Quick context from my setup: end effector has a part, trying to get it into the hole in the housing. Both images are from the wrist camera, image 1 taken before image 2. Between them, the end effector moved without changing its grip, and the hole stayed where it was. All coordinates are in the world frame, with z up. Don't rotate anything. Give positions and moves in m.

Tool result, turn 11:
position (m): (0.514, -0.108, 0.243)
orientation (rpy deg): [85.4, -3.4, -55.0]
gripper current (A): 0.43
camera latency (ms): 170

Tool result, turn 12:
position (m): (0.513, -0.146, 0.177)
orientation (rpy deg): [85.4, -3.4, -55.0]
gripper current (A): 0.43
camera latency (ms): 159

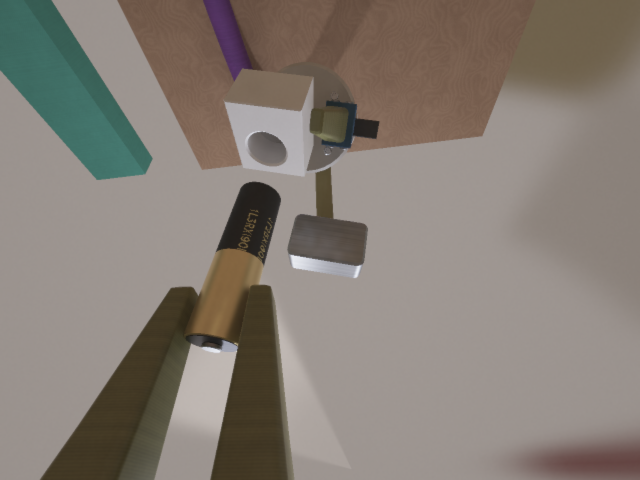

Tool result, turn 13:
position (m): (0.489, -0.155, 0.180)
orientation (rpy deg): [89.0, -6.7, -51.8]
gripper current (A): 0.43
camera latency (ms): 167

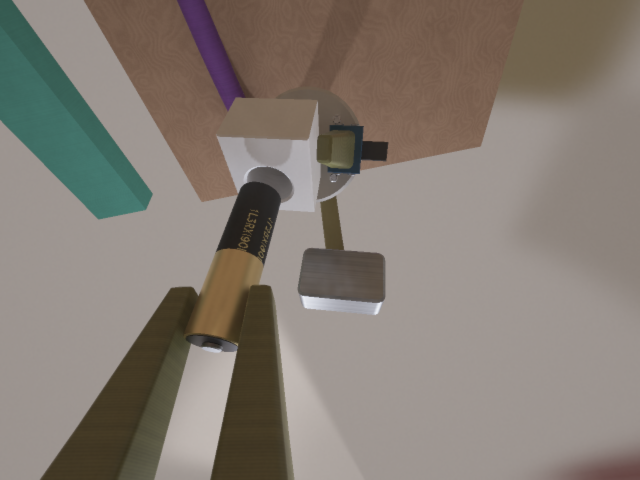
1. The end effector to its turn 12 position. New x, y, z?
(0.513, -0.146, 0.177)

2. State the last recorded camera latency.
167 ms
